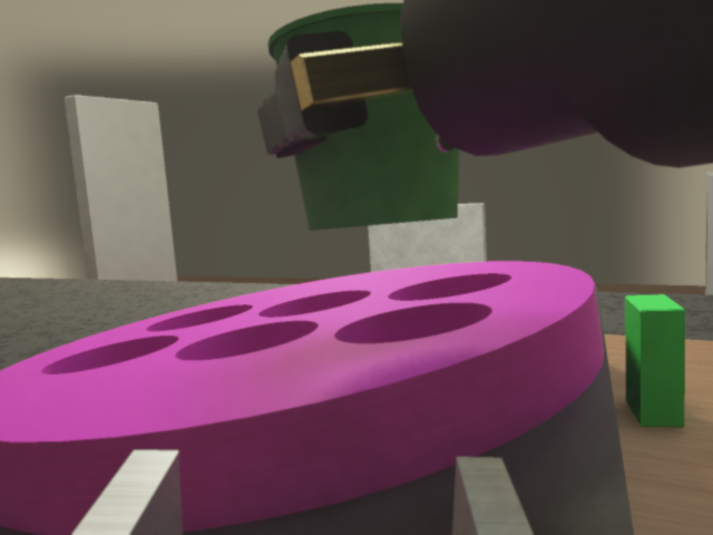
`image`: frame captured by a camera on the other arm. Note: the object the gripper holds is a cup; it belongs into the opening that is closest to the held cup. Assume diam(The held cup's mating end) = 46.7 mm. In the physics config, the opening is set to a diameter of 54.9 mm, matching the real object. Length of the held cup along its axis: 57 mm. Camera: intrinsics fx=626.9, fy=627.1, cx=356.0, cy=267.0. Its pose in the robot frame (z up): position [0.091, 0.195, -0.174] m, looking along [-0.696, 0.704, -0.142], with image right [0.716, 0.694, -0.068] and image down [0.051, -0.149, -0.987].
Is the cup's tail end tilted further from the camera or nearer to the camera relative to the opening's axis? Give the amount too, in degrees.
Further, 2°
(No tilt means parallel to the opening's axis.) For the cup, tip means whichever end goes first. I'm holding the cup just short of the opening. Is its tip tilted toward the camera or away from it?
Toward the camera.
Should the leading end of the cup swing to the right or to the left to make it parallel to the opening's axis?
Right
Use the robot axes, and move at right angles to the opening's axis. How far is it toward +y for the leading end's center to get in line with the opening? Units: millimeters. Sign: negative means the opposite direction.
14
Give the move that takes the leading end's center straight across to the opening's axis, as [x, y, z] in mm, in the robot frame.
[-7.2, 14.1, -0.1]
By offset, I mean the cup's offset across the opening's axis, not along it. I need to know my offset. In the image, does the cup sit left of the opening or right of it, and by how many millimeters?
Left of it, 4 mm
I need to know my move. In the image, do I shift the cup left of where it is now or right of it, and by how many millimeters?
Right of it, 4 mm
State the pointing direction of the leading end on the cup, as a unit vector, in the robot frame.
[0.07, -0.04, -1.00]
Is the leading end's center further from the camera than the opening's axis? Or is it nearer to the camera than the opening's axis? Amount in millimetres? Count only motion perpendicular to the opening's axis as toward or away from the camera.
Nearer, 15 mm
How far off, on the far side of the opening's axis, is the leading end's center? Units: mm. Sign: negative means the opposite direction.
-15
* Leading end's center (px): (382, 224)
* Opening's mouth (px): (412, 321)
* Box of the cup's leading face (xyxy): [309, 218, 457, 230]
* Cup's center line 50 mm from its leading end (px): (369, 63)
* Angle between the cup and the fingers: 89°
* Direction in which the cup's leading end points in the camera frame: [0.08, 0.99, 0.07]
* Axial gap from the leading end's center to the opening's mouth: 35 mm
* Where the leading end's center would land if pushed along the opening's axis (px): (402, 332)
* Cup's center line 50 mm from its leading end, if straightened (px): (354, 64)
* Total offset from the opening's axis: 16 mm
